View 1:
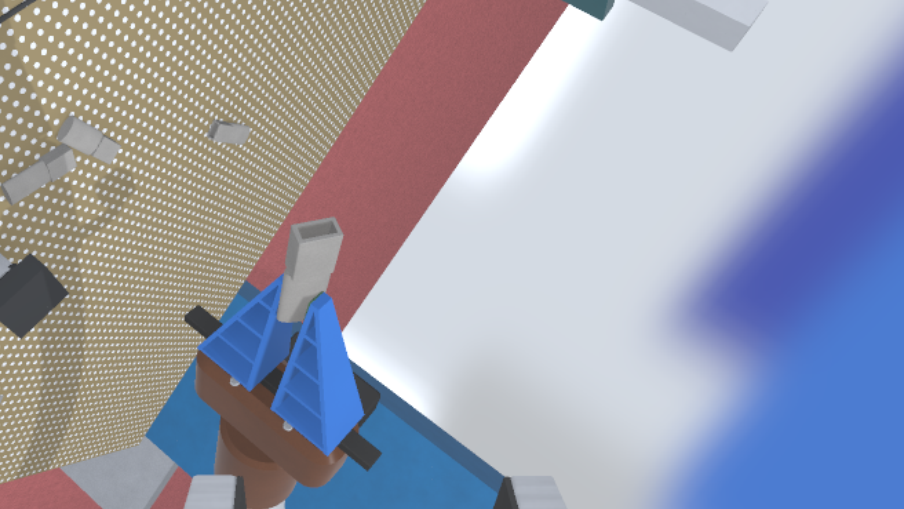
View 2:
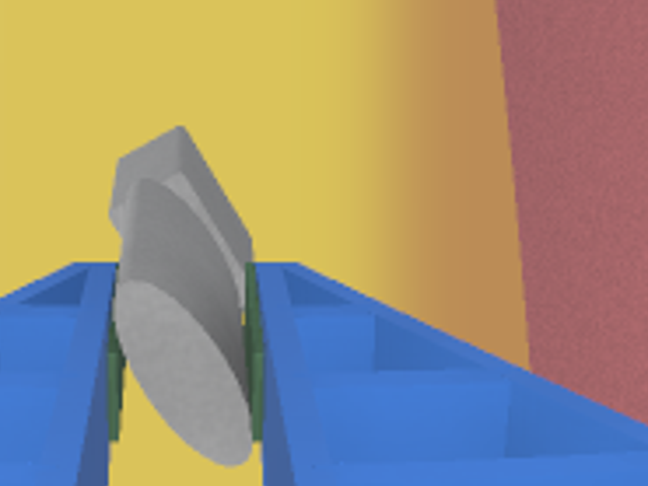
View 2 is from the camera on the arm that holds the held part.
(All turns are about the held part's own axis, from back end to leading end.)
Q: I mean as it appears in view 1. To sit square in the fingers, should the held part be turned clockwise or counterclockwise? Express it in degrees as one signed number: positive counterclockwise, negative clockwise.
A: 30
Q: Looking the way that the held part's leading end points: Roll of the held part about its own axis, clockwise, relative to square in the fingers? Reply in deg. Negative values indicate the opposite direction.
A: -30
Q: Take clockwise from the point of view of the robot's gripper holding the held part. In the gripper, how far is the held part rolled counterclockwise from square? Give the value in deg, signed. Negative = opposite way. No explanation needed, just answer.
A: 30
